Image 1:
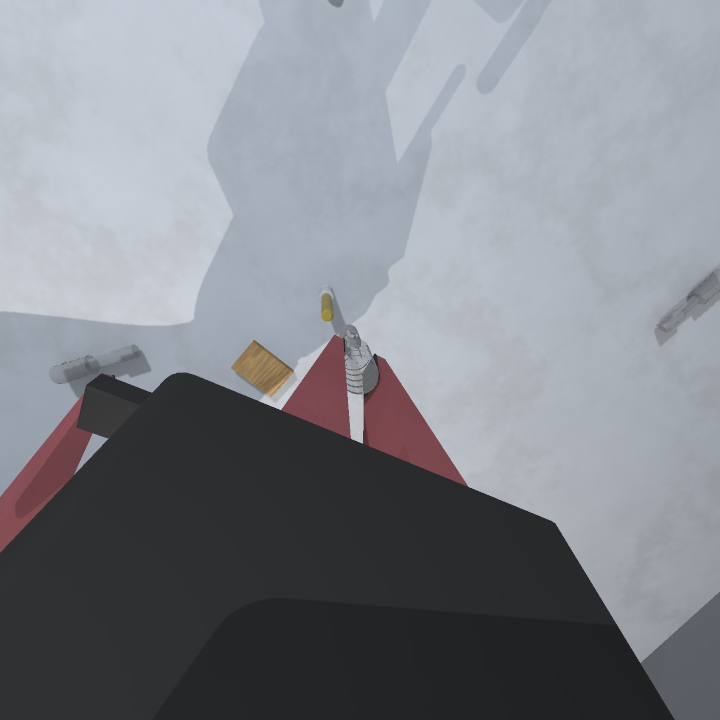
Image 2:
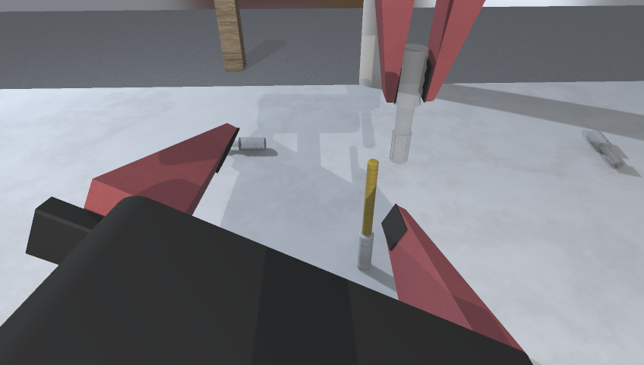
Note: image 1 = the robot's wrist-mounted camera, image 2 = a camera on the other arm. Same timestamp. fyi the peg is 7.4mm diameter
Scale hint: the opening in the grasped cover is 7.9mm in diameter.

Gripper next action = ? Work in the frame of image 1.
Move the grasped cover 0.0121 m to the left and 0.0104 m toward the top of the picture. Then slide it straight on.
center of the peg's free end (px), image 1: [327, 315]
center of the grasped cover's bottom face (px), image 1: [348, 333]
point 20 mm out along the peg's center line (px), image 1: [327, 323]
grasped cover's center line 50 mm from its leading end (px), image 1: [355, 361]
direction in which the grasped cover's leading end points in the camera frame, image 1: [-0.10, -0.33, 0.94]
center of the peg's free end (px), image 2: [373, 160]
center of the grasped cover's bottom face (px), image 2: [398, 159]
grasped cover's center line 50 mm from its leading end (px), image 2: [408, 84]
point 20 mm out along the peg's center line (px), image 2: [375, 133]
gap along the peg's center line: 0.0027 m
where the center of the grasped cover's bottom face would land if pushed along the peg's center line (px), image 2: [397, 162]
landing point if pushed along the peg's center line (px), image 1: [348, 332]
